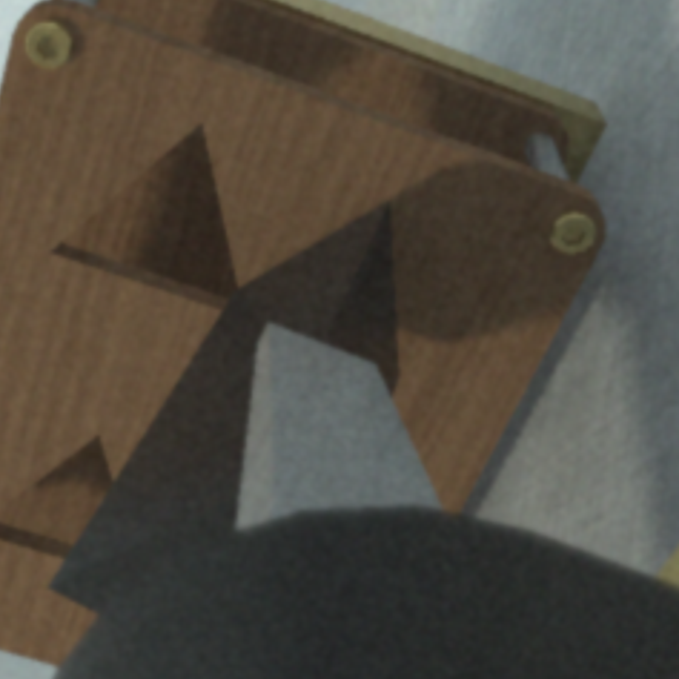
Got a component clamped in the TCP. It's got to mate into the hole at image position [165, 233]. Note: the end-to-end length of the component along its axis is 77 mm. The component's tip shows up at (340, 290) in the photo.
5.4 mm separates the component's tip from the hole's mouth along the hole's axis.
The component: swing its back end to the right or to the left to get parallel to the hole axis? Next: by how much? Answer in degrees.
Right, 11.5 deg
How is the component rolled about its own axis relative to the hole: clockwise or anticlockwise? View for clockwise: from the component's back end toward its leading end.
Clockwise
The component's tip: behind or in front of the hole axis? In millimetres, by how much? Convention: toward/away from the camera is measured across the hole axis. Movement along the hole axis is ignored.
Behind, 3.0 mm
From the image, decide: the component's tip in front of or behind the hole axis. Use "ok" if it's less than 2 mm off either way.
Behind
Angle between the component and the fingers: 14.3 deg
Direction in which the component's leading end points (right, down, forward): [0.25, -0.53, 0.81]
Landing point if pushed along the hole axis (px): (340, 275)
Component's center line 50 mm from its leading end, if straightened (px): (341, 471)
